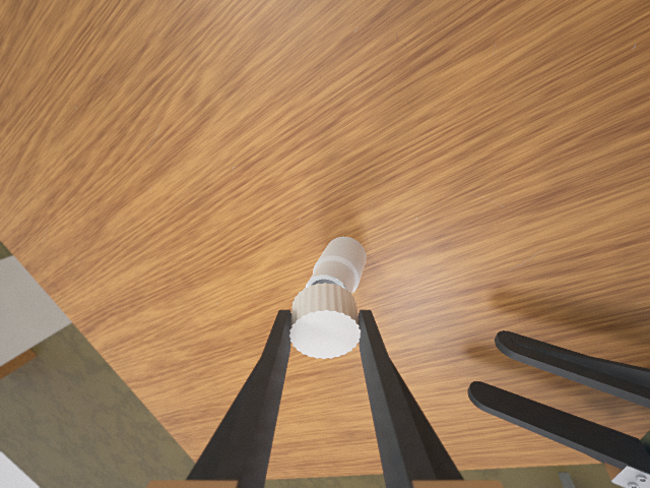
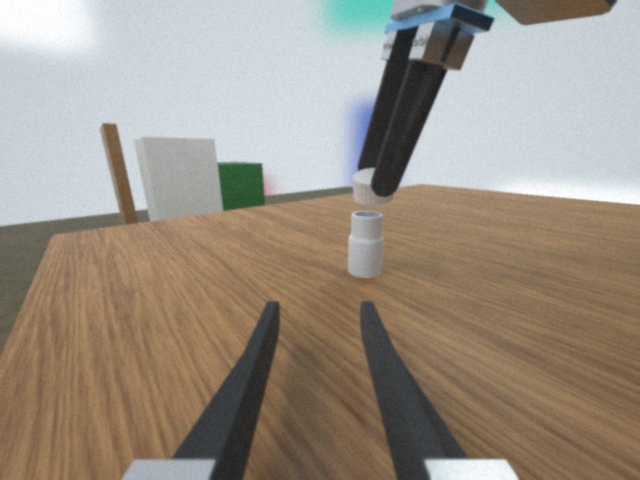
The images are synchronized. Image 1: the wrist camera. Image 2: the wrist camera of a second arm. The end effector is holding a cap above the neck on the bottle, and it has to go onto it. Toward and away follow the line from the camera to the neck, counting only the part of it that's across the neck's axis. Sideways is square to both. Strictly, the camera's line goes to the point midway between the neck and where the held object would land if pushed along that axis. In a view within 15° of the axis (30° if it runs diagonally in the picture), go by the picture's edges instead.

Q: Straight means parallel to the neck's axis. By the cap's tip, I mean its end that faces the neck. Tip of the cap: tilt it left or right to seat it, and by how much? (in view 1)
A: Right by 19°
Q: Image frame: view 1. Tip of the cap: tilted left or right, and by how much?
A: Left by 19°
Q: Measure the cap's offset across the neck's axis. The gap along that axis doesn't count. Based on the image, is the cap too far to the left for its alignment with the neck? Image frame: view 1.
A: No
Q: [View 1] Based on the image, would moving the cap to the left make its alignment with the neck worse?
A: No
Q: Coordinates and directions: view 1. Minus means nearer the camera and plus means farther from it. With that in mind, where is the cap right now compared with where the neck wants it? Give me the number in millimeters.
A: -4.5 mm
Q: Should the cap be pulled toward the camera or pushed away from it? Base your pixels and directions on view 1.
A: pushed
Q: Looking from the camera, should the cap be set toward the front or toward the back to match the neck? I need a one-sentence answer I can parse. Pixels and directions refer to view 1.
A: It should be set toward the back.
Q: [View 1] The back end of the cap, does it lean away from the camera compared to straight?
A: Yes
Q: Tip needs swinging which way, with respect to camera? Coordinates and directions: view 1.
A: Away from the camera.
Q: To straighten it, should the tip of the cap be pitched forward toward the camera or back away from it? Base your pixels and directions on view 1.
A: The tip should be pitched back away from the camera.
